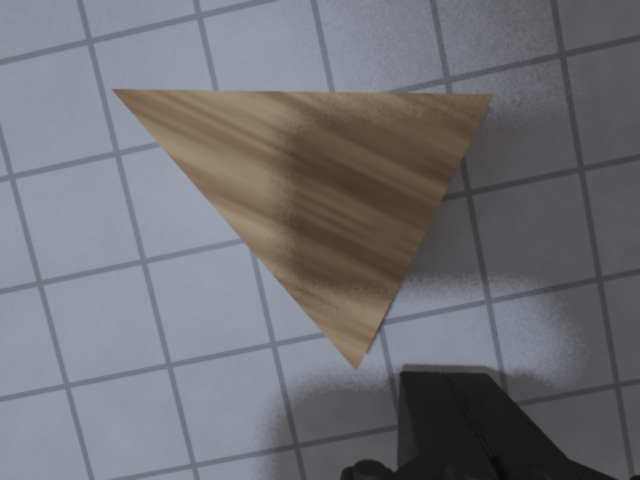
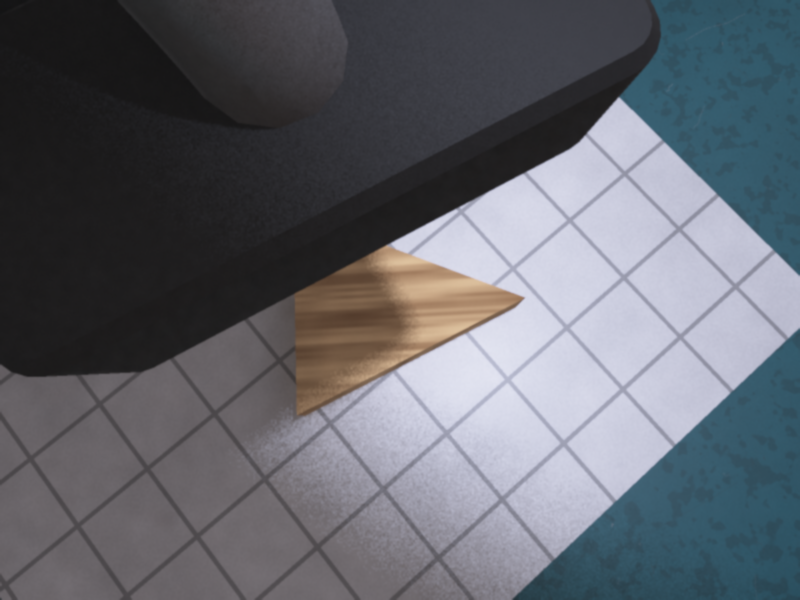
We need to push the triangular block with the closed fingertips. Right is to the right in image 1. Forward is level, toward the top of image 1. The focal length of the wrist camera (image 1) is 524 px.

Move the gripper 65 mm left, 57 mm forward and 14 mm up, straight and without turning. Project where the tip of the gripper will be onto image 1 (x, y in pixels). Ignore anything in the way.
(137, 175)

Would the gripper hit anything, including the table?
Yes
